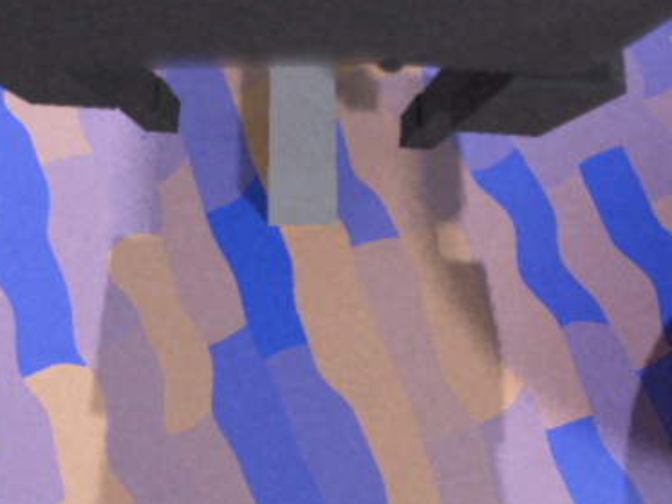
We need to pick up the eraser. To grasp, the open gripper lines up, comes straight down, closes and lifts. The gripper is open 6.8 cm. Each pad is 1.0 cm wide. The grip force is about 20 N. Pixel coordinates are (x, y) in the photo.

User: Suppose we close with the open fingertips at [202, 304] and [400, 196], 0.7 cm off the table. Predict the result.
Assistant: It slips out as the fingers close.
